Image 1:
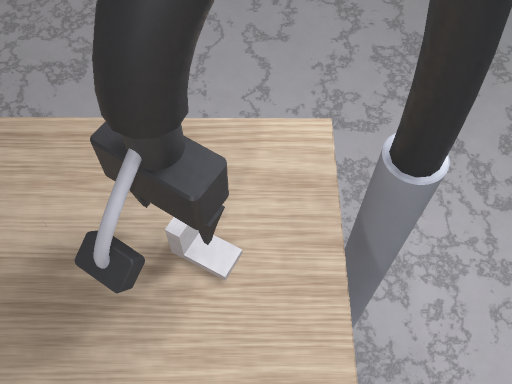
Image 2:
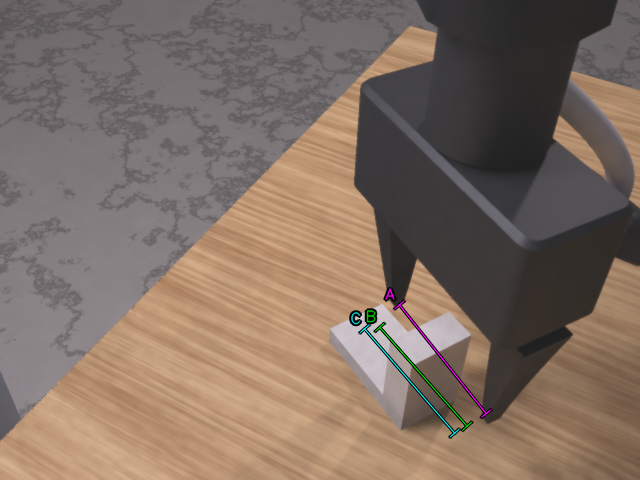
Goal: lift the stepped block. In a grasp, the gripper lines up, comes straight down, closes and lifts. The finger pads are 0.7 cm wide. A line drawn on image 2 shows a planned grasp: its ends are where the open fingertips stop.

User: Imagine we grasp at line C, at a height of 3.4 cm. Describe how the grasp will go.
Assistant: It's held firmly, and lifts cleanly.
